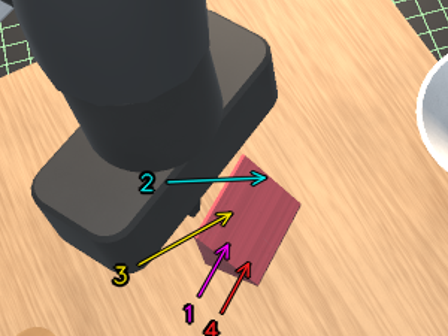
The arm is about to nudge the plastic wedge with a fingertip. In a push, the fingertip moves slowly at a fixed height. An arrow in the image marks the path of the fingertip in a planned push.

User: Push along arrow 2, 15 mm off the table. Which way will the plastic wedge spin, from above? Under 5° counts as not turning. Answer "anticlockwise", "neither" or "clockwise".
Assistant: clockwise
